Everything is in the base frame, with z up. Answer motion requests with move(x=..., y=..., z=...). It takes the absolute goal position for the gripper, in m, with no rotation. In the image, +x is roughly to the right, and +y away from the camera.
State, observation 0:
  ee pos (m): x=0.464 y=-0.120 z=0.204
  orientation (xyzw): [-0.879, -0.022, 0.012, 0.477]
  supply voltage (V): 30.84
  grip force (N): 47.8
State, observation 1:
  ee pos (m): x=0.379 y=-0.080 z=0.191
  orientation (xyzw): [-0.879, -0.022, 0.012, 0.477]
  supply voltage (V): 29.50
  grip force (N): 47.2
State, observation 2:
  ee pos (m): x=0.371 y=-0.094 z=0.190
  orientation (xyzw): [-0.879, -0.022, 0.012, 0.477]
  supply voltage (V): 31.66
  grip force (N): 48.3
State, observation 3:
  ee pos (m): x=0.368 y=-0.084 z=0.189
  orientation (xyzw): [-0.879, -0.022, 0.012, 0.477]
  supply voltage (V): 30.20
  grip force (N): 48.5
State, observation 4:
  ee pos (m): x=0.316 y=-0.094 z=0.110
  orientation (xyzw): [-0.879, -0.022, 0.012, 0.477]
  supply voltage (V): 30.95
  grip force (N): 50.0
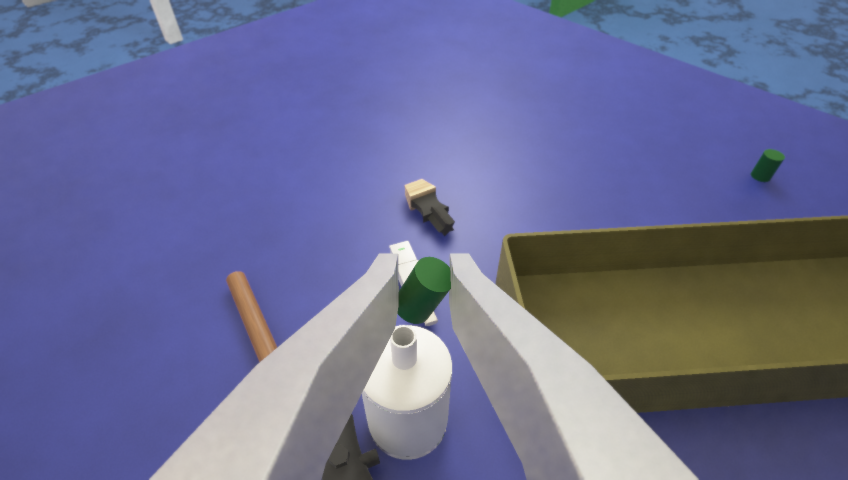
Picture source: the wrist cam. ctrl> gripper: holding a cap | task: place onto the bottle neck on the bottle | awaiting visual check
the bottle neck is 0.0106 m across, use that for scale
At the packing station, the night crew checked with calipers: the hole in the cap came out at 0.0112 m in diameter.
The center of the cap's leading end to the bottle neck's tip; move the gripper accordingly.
move(x=0.312, y=-0.093, z=0.089)
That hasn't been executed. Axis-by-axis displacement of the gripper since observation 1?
x=-0.063 y=-0.014 z=-0.081
